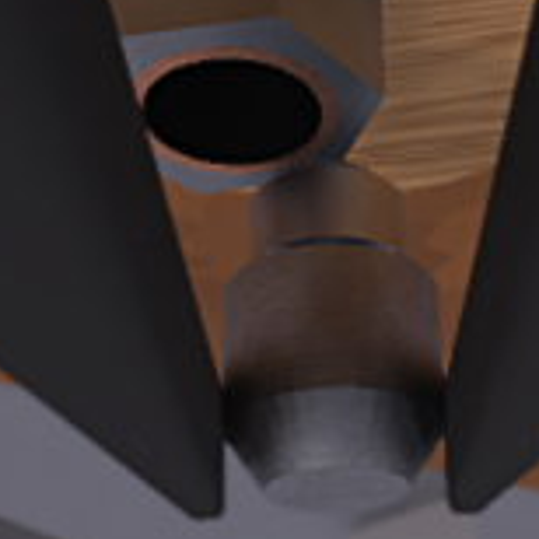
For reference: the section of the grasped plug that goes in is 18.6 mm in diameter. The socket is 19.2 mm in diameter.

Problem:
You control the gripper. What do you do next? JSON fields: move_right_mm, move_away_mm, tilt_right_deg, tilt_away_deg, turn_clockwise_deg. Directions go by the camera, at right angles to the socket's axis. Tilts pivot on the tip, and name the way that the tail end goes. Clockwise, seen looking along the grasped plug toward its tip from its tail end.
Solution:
{"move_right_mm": -10.3, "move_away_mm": -12.9, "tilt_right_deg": 0, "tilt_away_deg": 2, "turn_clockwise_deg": 0}
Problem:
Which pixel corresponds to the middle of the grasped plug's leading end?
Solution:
[326, 191]
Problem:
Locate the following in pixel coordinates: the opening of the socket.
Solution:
[232, 115]
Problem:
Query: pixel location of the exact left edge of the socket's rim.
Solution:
[141, 115]
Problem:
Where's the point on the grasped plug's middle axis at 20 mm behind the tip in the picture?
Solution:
[331, 348]
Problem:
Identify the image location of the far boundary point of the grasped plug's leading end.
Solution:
[324, 220]
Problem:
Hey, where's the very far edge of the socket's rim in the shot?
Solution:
[236, 165]
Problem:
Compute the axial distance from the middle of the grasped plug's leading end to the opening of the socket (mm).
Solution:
1.2
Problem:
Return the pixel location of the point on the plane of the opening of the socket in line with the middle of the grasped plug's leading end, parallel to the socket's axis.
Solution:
[326, 181]
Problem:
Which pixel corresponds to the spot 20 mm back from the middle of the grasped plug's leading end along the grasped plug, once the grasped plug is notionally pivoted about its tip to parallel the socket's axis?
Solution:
[330, 350]
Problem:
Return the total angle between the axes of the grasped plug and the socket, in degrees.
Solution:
2
